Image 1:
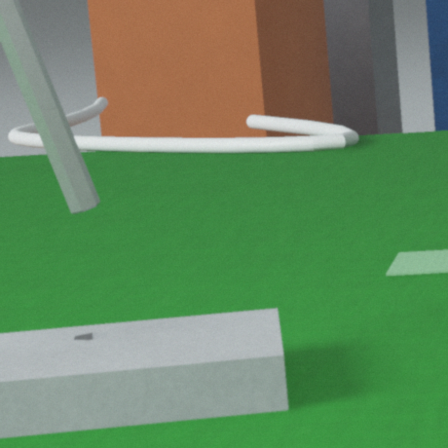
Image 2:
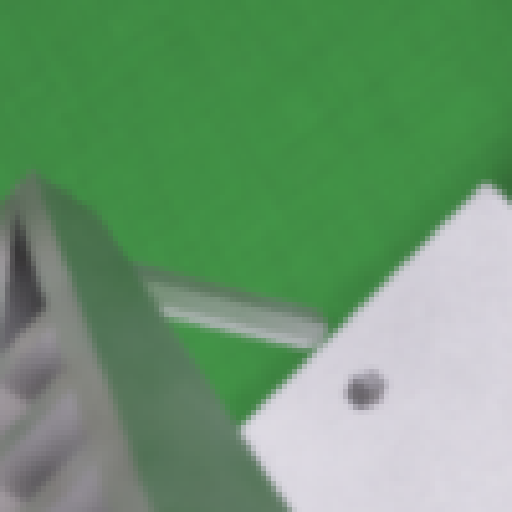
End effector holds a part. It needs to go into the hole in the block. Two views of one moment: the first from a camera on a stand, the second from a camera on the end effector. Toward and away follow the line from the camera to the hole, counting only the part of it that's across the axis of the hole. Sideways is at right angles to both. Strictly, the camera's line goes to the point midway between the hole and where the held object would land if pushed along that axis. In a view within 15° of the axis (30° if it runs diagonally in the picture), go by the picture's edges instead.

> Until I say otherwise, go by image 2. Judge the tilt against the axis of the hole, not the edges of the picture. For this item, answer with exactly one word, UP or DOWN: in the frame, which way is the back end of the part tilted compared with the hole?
DOWN
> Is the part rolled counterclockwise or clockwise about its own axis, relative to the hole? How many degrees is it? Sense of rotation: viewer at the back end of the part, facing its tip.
Can't tell exactly from this view: probably between 16° clockwise and 20° counterclockwise. A closer look or another angle would help.
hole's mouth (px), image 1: [90, 336]
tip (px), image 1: [86, 208]
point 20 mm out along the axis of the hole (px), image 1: [74, 182]
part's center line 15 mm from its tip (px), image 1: [41, 97]
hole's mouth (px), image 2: [365, 389]
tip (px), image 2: [313, 329]
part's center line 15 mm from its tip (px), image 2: [216, 305]
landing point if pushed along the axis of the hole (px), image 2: [380, 387]
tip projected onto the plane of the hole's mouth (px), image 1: [100, 337]
